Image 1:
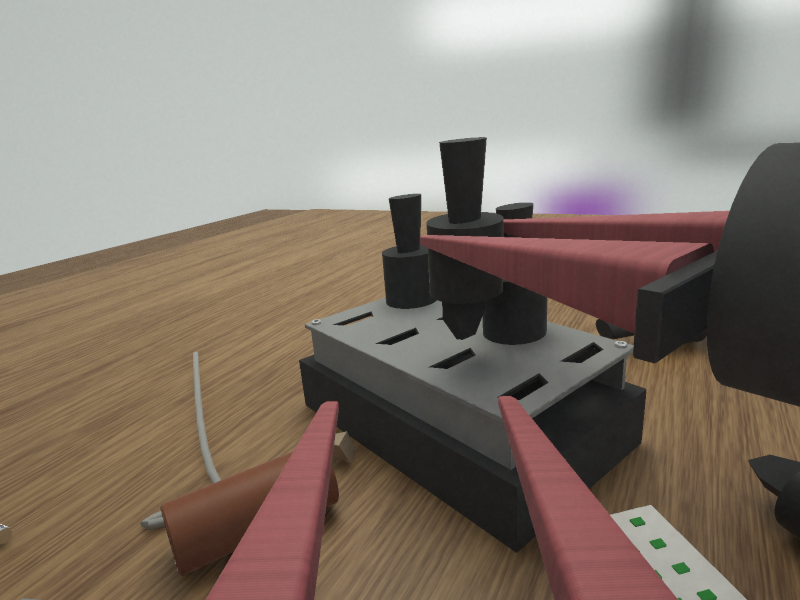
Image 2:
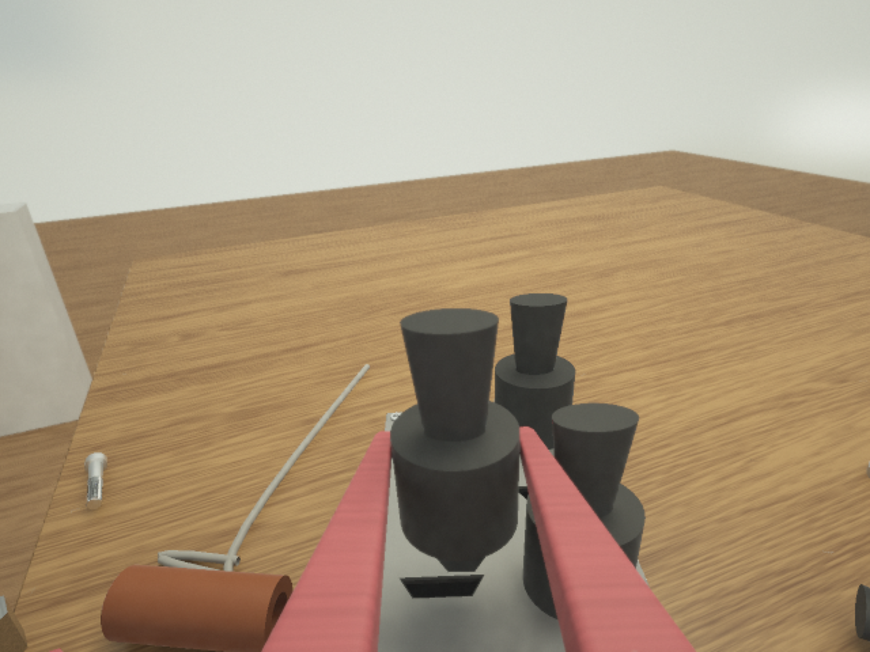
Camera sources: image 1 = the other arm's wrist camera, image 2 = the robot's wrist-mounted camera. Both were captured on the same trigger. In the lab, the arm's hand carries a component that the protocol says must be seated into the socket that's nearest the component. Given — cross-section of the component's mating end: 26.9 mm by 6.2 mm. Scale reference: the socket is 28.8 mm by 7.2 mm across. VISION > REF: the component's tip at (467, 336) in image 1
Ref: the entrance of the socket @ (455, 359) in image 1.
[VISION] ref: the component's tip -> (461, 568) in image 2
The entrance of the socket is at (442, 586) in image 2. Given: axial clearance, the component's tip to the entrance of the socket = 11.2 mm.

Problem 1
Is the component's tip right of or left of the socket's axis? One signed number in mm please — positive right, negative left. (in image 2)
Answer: 6.9

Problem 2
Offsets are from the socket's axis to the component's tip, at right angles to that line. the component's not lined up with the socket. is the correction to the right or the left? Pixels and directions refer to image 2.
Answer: to the left

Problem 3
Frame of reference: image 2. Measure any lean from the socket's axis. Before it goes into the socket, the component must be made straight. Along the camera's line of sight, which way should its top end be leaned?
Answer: Away from the camera

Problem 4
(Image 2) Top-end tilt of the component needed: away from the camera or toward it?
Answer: The top end needs tilting 2° away from the camera.

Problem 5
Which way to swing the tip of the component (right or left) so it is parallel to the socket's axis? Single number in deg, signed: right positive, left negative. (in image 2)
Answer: -1

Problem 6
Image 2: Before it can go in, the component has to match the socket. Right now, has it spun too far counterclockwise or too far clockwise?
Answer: clockwise

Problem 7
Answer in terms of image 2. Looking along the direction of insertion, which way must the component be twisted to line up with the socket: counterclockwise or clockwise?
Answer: counterclockwise

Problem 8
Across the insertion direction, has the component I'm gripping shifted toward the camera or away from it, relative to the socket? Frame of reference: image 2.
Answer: It has shifted toward the camera.

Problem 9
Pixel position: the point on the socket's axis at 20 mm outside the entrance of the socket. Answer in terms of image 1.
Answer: (454, 323)

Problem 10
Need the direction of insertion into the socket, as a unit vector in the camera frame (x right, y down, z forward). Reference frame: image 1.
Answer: [0.07, 0.94, 0.33]

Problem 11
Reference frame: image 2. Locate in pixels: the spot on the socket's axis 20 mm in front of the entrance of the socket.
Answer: (440, 546)

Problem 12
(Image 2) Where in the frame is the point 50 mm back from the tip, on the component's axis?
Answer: (455, 457)

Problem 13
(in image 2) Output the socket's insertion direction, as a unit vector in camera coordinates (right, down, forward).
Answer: [0.04, 0.90, 0.44]

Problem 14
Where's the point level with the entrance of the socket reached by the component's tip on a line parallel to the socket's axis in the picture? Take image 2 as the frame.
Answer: (461, 590)

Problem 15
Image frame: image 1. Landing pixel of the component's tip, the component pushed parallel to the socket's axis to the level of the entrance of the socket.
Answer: (467, 356)
